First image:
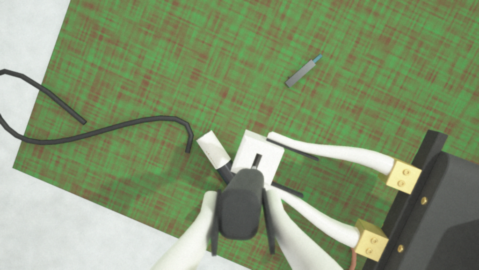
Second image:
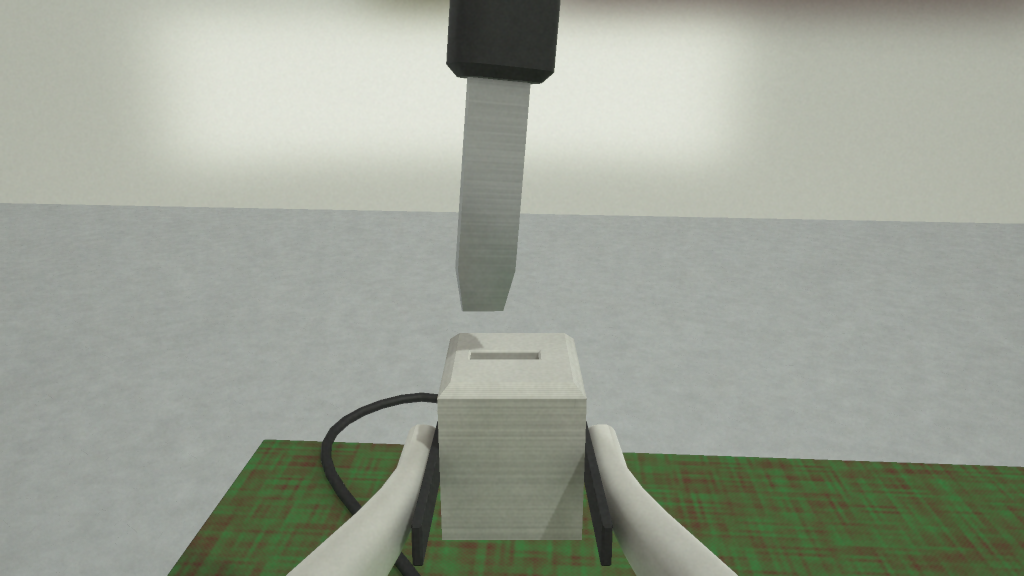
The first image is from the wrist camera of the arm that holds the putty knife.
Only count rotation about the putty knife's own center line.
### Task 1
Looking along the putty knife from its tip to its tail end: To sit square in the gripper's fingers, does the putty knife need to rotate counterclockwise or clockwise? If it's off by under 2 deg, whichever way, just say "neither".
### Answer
Clockwise

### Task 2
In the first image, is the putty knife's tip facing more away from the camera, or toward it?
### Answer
Away
